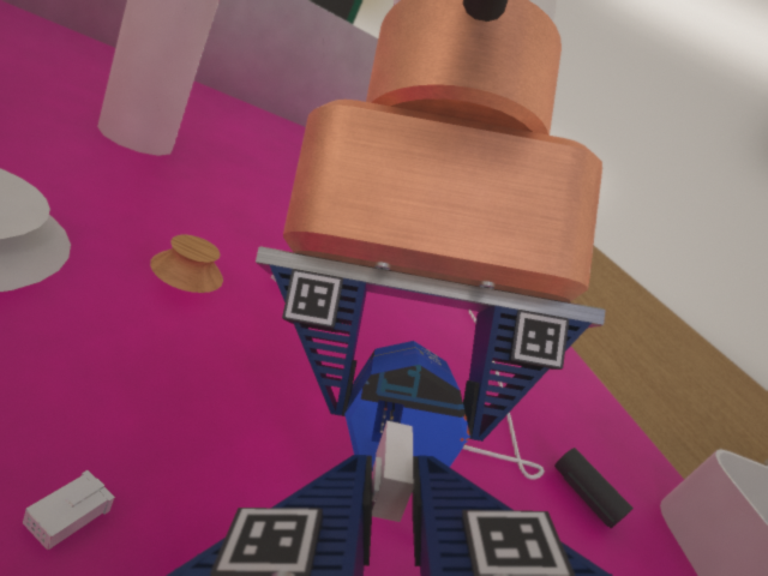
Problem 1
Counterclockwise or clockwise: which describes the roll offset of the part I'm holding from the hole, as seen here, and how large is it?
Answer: Clockwise, 5°.

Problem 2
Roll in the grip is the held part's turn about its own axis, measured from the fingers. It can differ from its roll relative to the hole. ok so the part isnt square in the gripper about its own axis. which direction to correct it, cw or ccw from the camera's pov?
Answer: ccw

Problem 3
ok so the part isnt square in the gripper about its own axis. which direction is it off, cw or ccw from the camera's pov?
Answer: cw

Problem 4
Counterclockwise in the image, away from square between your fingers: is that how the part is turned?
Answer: No

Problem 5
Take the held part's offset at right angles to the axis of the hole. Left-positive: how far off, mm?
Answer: -2.0 mm

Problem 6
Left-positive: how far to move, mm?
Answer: 2.0 mm

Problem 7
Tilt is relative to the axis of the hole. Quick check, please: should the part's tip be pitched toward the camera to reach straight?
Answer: No

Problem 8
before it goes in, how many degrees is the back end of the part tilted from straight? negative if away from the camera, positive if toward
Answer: -22°

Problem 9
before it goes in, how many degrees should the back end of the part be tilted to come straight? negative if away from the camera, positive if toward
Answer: +22°
